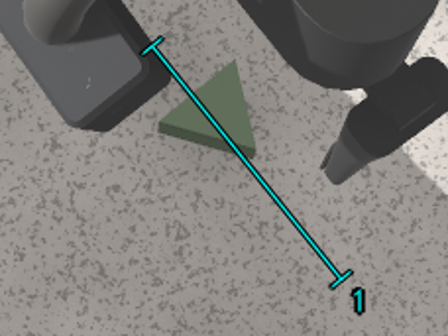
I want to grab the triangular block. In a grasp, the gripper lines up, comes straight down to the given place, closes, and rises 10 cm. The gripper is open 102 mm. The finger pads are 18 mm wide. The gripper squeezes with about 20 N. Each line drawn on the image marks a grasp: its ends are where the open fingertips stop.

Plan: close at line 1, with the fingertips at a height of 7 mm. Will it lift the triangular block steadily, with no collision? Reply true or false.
true
